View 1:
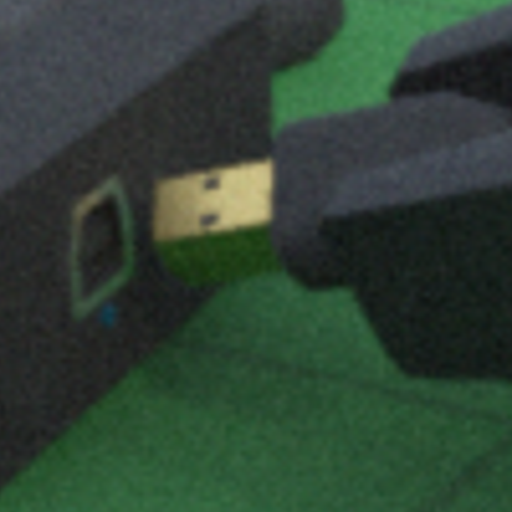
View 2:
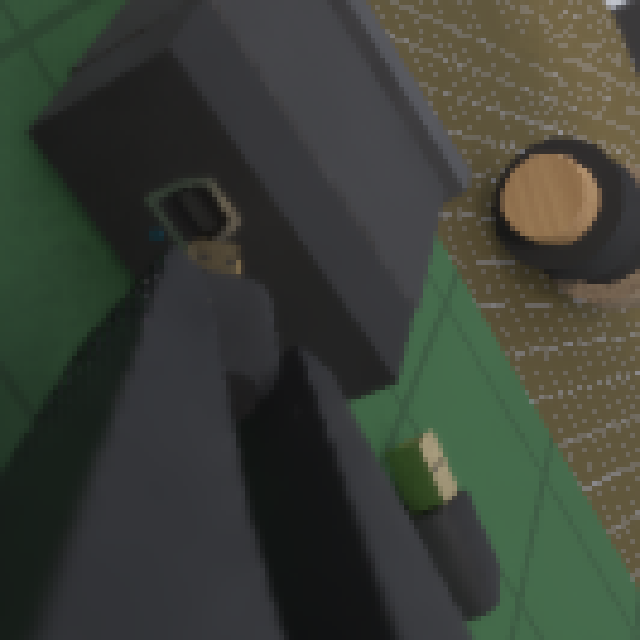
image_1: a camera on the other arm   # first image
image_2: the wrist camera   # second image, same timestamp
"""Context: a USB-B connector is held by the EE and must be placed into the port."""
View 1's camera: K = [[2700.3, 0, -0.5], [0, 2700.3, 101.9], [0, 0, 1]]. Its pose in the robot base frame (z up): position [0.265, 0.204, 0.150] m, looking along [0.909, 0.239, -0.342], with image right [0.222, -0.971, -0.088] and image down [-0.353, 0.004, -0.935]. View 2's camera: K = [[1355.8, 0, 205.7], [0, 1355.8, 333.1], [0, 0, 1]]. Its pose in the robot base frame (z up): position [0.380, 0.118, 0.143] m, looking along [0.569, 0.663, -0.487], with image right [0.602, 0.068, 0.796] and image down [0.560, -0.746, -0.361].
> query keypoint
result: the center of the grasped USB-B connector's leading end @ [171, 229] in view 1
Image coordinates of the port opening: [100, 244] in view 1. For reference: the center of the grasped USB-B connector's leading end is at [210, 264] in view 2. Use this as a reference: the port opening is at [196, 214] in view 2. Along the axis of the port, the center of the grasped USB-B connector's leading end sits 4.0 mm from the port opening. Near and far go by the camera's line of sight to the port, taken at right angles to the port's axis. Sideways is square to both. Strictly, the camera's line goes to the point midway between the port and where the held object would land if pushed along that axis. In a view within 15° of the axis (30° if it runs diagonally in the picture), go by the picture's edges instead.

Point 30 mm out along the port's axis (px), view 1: [426, 290]
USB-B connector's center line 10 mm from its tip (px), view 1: [274, 211]
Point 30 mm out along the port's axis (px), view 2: [132, 335]
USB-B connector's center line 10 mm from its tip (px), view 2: [212, 299]
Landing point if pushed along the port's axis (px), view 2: [216, 249]
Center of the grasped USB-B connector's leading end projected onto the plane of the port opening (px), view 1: [131, 224]
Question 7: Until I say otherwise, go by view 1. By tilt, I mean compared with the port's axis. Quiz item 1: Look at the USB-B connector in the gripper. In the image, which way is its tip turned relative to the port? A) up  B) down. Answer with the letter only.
B
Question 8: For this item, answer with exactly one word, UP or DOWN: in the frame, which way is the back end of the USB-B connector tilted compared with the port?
UP
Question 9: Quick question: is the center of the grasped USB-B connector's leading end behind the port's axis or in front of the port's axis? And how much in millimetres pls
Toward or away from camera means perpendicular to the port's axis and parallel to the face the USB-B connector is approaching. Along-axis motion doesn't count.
5 mm behind
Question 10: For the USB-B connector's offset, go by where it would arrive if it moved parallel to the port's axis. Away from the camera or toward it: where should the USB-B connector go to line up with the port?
Toward it
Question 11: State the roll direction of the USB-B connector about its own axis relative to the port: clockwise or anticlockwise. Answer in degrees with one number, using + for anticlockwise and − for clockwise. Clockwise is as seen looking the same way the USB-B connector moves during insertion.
43.0
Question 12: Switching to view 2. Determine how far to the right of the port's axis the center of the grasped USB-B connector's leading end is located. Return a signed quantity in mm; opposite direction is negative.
5
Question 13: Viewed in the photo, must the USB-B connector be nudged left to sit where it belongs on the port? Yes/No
Yes
